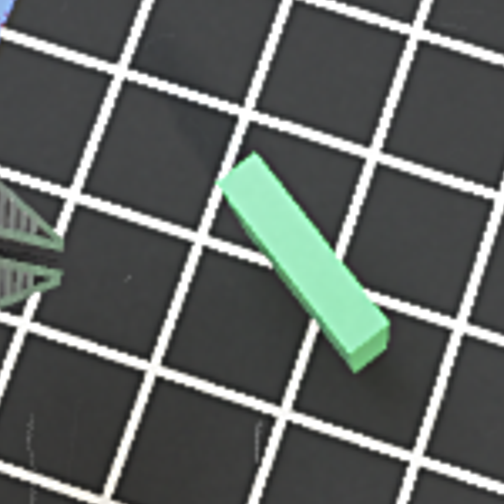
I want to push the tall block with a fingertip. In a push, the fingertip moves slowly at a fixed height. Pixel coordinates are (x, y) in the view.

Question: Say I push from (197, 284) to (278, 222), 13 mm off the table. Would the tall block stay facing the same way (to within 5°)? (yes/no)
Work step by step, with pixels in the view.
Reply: In the view, it goes mostly right.
The center of mass is at (310, 273). Projected to the push's height, it's at (314, 286).
The push's line passes above the center of mass.
Pushing right, above the center of mass, turns it clockwise.
Answer: no
